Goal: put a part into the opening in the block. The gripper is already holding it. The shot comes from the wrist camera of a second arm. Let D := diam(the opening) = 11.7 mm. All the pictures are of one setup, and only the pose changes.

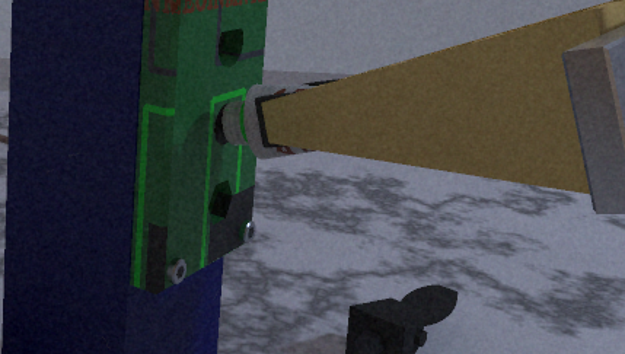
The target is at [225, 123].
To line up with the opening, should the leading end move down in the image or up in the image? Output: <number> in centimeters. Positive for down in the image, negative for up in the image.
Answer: 0.05
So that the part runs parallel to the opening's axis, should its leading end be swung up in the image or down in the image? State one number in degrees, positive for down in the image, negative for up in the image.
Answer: -15
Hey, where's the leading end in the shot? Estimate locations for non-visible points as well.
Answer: [231, 123]

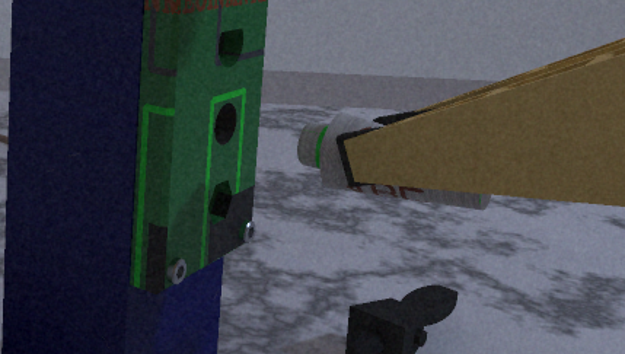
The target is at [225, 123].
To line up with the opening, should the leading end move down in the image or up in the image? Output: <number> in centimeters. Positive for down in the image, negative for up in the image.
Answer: 0.00
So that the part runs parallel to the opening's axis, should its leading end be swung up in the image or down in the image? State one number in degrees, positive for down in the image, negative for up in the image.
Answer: 0
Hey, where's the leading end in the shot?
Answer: [306, 143]

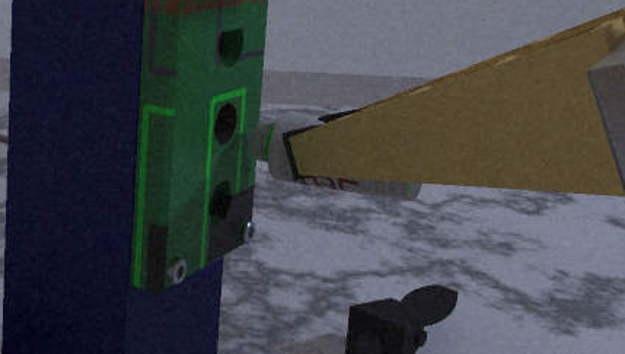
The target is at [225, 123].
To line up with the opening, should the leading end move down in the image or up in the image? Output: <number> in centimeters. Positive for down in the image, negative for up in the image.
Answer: -0.20
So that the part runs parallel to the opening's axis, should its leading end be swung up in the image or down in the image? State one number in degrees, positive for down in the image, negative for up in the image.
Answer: 1
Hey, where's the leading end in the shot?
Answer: [259, 139]

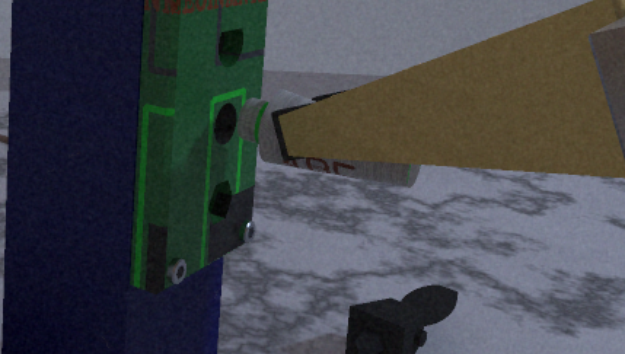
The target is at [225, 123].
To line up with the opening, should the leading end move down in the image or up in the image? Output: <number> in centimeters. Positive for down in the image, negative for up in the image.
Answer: 0.28
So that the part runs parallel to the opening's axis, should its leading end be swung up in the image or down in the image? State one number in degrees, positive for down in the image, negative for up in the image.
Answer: 2
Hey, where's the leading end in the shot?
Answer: [247, 118]
